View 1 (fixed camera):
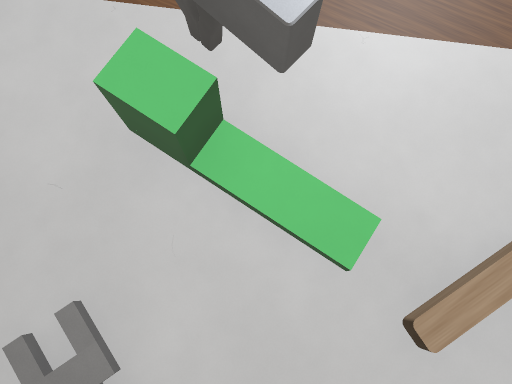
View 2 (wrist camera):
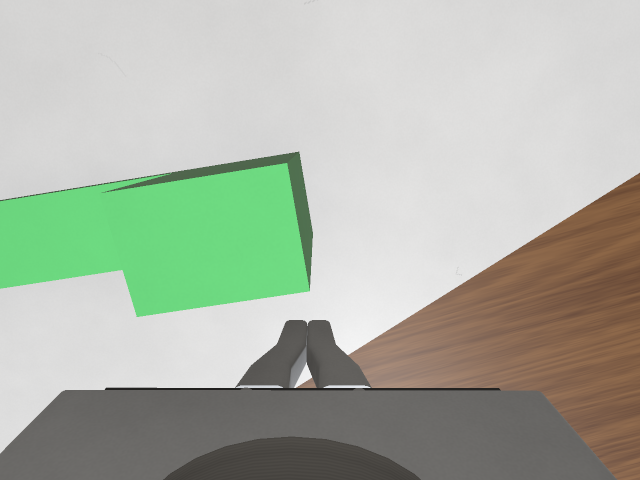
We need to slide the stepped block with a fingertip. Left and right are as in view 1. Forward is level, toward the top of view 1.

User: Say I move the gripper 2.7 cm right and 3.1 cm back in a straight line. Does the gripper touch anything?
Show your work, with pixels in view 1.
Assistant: Path of the gripper's tip: [206, 36] to [246, 80]
Height above the table: 1.4 cm to 1.4 cm
Nothing is in the way.
Answer: No
